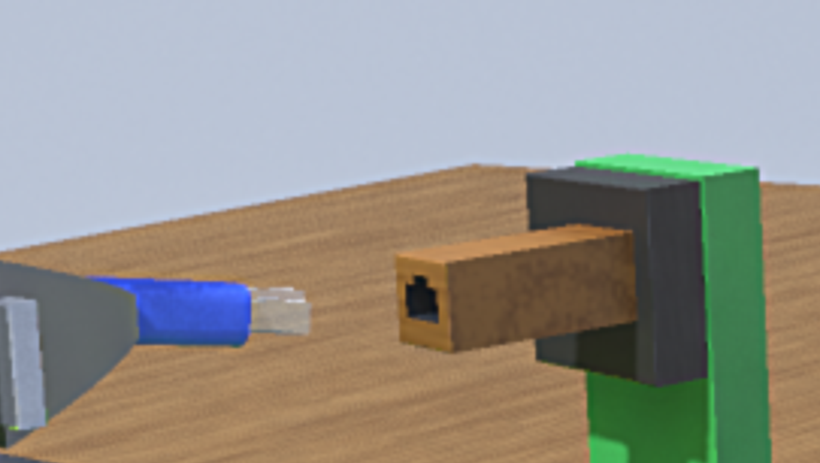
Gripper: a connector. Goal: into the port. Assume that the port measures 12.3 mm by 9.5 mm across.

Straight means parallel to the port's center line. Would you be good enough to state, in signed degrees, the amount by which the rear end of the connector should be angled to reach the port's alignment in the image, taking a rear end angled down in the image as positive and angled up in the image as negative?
+10°
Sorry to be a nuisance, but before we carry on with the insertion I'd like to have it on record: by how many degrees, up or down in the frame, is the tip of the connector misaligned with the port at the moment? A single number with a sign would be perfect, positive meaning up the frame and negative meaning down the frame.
-10°
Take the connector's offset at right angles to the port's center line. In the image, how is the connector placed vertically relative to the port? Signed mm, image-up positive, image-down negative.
+1.6 mm
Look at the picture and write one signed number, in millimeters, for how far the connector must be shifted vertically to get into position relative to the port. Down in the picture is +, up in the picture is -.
+1.6 mm
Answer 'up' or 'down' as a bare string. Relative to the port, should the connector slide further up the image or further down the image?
down
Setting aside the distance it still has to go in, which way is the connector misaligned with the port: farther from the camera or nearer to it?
Farther
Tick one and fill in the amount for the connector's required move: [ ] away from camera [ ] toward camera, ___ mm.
Toward camera, 12.4 mm
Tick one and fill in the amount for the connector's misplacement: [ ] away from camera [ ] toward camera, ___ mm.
Away from camera, 12.4 mm
